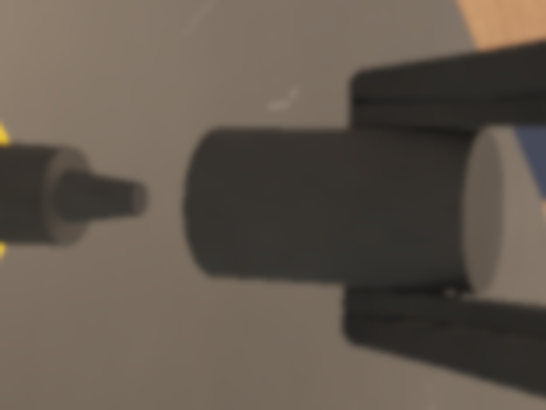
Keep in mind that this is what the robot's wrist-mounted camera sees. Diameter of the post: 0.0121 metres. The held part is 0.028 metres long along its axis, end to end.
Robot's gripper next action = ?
It's lined up and straight, so guide it straight on.
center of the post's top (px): (140, 199)
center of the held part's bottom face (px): (215, 202)
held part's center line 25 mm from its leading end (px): (453, 210)
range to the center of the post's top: 13.9 cm
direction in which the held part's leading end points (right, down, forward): [-0.90, -0.03, 0.44]
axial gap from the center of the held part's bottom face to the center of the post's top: 0.9 cm
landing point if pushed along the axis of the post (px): (142, 199)
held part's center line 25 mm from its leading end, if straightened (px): (453, 211)
